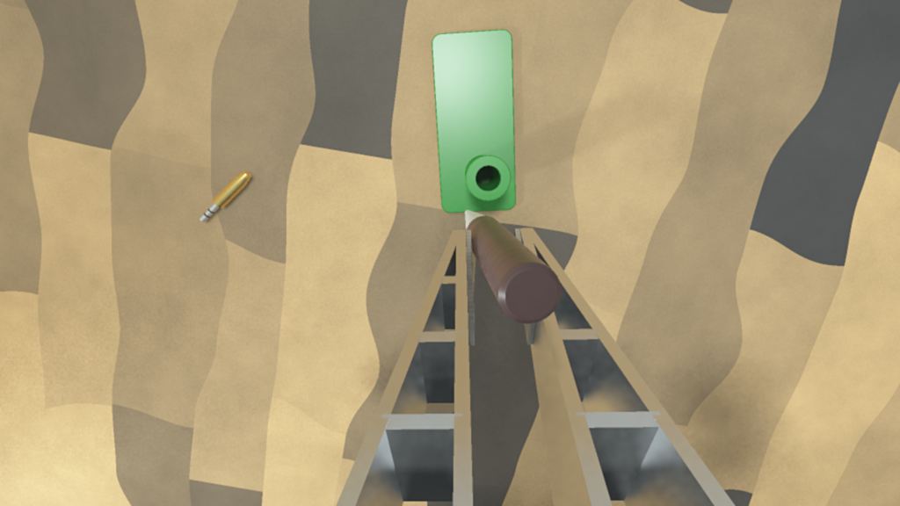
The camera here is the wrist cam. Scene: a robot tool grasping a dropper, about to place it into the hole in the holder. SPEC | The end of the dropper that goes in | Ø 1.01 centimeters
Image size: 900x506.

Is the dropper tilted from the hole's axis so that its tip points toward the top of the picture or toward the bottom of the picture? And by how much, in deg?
0°
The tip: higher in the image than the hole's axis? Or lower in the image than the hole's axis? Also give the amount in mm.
12.7 mm lower
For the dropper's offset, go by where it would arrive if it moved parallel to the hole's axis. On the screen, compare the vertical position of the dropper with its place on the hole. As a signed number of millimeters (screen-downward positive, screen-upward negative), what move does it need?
-12.7 mm
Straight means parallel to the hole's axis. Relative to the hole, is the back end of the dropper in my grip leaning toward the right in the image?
Yes
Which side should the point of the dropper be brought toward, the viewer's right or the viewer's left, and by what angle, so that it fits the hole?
The viewer's right, 5°
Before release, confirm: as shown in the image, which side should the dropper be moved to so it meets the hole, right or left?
Right
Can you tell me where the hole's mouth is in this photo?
(488, 178)
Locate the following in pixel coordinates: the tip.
(467, 212)
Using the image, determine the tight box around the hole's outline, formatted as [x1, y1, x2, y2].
[475, 165, 501, 191]
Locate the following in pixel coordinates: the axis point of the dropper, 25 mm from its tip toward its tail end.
(475, 222)
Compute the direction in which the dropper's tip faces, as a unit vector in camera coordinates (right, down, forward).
[-0.06, -0.22, 0.97]
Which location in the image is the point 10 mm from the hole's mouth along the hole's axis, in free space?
(489, 179)
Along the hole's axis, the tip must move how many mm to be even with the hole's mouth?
Can't tell exactly from nearly end-on: probably 4 to 23 mm. A look from the side would help.
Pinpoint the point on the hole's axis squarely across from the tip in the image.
(489, 179)
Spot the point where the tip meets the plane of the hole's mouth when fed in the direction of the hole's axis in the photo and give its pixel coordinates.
(467, 208)
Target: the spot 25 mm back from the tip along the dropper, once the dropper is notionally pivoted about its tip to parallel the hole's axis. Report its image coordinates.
(468, 222)
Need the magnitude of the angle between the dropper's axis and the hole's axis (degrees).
5
